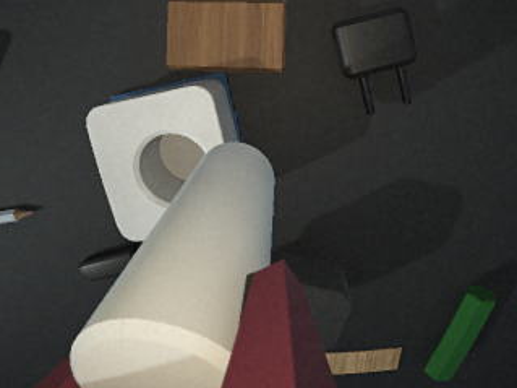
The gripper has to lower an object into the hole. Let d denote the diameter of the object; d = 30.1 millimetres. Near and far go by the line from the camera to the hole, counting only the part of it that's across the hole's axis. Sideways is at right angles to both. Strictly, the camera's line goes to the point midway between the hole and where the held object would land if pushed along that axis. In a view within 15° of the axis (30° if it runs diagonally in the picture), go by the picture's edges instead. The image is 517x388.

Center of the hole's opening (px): (172, 171)
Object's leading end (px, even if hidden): (235, 178)
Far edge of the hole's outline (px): (156, 199)
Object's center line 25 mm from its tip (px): (227, 201)
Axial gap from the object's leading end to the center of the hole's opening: 6.5 mm
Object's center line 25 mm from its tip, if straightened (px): (227, 201)
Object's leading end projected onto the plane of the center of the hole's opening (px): (237, 172)

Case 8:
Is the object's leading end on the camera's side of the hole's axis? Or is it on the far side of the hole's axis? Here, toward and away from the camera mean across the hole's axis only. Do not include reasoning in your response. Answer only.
Camera's side

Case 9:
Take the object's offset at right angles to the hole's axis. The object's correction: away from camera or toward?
Away from the camera.
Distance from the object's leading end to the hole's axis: 26.8 mm
